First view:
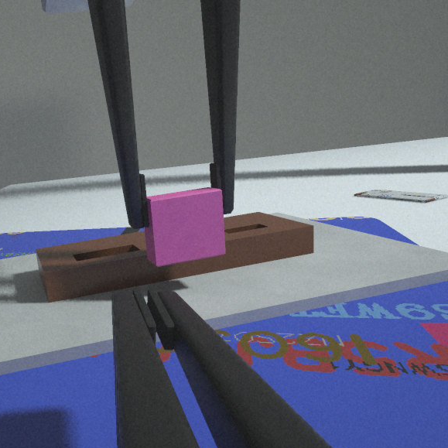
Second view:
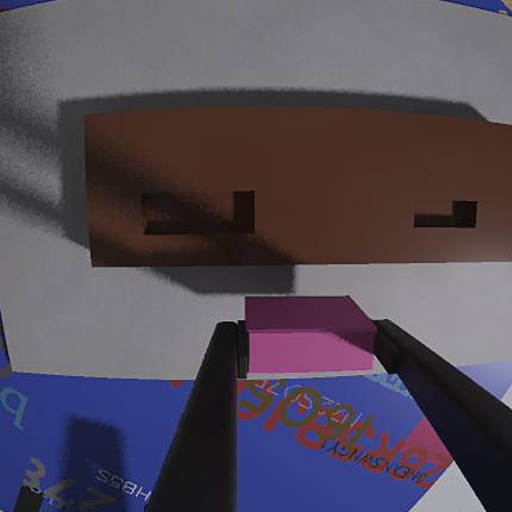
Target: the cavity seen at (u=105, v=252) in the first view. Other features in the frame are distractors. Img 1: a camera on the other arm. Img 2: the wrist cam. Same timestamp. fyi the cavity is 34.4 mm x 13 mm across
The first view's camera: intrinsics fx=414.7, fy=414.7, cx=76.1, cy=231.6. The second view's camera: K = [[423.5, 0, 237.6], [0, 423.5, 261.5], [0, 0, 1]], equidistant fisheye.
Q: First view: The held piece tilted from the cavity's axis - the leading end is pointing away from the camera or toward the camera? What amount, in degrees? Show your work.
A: If it were straight, the held piece would be seen about 72° from end-on
It's seen about 73° from end-on
Its rear end leans 73 - 72 = 1° away from the camera, so its leading end points toward the camera
So: 1° toward

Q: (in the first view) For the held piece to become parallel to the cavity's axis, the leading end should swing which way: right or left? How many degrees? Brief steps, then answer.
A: Leading end at (186, 258)
30 mm back along its center line: (181, 194)
If it were straight, that would be at (181, 194)
The difference has a component of 0.6 px left
At about 2.26 px/mm, that's 0.6 / 2.26 = 0.3 mm
Its rear end leans asin(0.3 / 30) = 1° that way, so its leading end points right
So: 1° left

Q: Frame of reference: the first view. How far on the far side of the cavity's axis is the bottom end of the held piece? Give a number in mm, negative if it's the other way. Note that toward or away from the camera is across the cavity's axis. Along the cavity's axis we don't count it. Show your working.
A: Leading end at (186, 258), cavity at (105, 252)
Gap along the axis ≈ 0.3 mm
Pushed straight in, it lands at (186, 258)
Its miss has a component of 12.5 px toward the camera
Scale that way ≈ 0.58 px/mm
Offset = 12.5 / 0.58 = 21.6 mm
So: -21.6

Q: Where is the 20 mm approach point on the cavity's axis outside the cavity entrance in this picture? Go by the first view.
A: (101, 215)

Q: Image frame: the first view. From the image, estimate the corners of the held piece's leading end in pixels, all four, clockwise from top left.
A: (149, 260), (212, 249), (223, 254), (157, 266)

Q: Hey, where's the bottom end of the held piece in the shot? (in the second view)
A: (296, 313)

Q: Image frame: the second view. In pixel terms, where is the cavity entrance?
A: (197, 213)

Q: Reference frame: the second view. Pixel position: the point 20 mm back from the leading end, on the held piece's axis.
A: (306, 336)

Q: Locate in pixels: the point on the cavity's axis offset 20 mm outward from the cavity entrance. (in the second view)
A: (190, 221)

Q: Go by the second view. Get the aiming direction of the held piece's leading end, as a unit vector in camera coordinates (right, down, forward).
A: [0.00, -0.20, 0.98]

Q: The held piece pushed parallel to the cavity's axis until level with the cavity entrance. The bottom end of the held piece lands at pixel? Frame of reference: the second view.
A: (296, 313)
